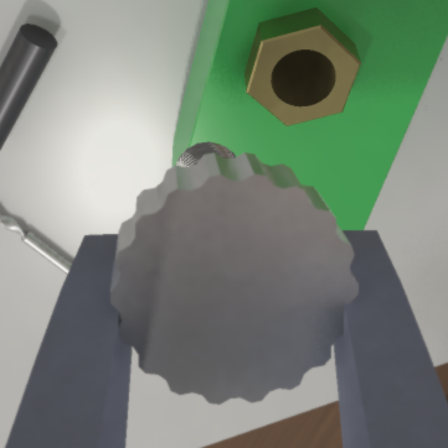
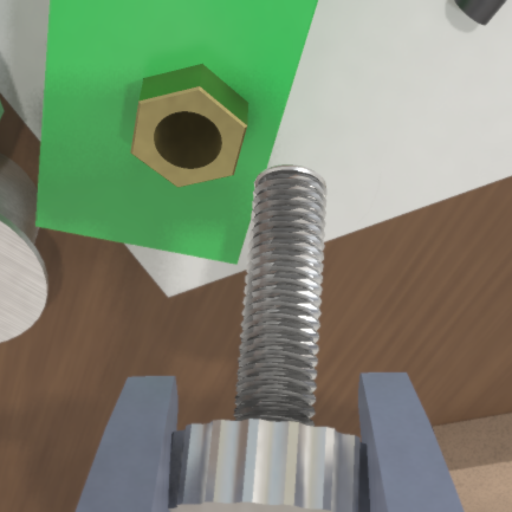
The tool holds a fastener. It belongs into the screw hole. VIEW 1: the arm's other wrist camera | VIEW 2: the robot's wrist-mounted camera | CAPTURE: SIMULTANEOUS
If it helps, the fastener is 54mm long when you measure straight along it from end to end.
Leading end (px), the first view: (207, 173)
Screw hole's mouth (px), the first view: (303, 78)
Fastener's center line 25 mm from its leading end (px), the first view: (217, 216)
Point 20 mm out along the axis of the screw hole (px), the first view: (314, 135)
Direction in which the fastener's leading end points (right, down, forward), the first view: [-0.12, -0.26, 0.96]
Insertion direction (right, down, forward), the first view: [-0.05, -0.58, 0.81]
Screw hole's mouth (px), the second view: (187, 140)
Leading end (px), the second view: (290, 183)
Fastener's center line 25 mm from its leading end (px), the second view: (280, 326)
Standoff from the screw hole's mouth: 21.4 mm
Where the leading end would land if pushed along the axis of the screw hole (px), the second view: (289, 110)
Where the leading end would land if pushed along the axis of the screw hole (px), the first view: (206, 110)

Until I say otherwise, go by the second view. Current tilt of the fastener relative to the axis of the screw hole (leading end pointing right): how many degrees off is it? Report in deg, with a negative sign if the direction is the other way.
2

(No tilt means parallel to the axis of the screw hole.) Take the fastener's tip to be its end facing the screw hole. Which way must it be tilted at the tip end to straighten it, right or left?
left

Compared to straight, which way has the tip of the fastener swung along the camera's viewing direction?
Toward the camera

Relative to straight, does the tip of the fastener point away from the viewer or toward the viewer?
toward

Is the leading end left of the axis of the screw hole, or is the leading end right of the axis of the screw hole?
Right

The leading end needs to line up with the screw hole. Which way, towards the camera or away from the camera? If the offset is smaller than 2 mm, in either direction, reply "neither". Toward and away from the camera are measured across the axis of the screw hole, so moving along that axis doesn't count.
Away

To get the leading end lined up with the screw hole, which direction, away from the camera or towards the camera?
Away

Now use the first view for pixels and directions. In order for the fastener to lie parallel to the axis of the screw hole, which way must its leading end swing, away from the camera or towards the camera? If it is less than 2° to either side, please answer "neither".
Towards

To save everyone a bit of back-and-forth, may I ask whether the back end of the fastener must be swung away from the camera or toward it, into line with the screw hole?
Away

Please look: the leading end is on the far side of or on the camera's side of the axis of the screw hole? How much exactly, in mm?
4.9 mm to the far side

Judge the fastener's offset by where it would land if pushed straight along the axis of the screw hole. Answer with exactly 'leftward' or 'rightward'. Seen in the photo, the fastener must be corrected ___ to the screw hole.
rightward

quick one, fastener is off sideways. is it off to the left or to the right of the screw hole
to the left
